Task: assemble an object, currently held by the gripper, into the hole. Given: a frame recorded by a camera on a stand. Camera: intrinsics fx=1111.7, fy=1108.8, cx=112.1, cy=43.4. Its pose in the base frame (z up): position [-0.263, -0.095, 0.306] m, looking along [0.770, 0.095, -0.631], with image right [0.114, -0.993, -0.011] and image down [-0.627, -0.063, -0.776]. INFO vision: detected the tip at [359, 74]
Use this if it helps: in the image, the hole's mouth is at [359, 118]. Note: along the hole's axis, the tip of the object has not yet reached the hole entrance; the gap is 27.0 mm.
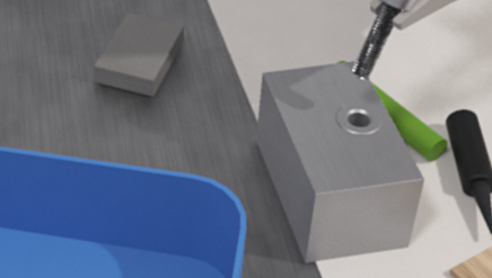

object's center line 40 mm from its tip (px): [392, 6]
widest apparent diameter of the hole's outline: 23 px
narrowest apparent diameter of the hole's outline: 15 px
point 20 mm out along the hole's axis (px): [364, 88]
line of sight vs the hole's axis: 48°
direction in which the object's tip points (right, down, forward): [-0.29, 0.84, 0.46]
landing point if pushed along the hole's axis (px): [352, 114]
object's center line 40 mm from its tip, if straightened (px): [370, 10]
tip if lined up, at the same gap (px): [366, 78]
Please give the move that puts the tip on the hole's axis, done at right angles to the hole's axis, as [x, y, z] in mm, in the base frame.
[-2.4, -3.1, 0.0]
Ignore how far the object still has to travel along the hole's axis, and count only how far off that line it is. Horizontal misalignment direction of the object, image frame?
left
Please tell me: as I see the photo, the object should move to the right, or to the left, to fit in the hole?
To the right
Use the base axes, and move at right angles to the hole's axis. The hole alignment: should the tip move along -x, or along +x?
-x
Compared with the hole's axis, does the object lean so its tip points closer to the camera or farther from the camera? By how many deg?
closer, 15°
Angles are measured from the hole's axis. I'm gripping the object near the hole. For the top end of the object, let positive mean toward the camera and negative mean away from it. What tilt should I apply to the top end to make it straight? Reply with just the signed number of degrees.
15
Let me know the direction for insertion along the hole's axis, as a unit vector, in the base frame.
[0.00, 0.00, -1.00]
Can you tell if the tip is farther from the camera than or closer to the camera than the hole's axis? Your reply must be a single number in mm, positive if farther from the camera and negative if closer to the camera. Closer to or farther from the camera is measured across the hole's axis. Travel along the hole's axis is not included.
+2
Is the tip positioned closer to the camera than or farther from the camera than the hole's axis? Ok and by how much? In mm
farther, 2 mm
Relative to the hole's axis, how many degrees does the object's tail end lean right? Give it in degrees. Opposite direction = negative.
+14
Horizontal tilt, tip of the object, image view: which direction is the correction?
Right
